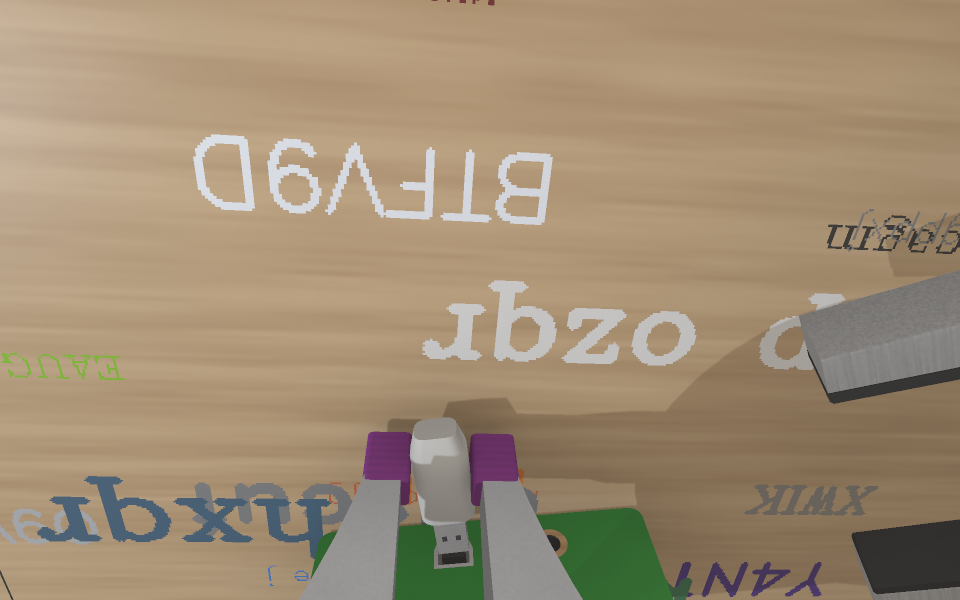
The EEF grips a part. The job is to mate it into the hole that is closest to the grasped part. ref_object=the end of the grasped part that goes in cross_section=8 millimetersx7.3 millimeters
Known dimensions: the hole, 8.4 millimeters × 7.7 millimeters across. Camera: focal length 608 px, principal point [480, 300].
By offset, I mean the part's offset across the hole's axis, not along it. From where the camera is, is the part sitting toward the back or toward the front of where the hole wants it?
back
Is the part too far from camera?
Yes
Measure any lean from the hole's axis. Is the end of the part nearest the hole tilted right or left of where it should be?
right
